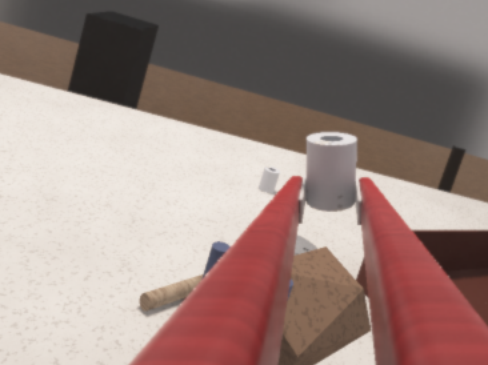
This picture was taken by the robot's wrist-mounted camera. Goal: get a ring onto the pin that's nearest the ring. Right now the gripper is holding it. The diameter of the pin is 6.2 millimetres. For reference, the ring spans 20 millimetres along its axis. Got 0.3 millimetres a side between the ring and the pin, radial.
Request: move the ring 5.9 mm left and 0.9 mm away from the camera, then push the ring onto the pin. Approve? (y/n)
No. Tilt the ring's upper end 16.3 deg right and 2.3 deg away from the camera, pivoting on its lower end. Then make that move, and guide it straight on.
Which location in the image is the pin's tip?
[283, 280]
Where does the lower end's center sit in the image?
[330, 202]
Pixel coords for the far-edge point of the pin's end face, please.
[285, 275]
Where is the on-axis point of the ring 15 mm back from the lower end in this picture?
[331, 153]
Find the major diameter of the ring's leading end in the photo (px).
49 px
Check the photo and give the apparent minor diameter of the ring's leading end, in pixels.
19 px
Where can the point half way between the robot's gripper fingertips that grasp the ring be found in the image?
[330, 185]
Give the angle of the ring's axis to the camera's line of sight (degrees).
68.2 deg
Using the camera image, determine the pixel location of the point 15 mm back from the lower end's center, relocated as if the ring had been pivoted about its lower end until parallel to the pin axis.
[345, 155]
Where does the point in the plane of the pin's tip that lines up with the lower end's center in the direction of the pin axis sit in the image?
[301, 288]
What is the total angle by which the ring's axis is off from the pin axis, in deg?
16.5 deg
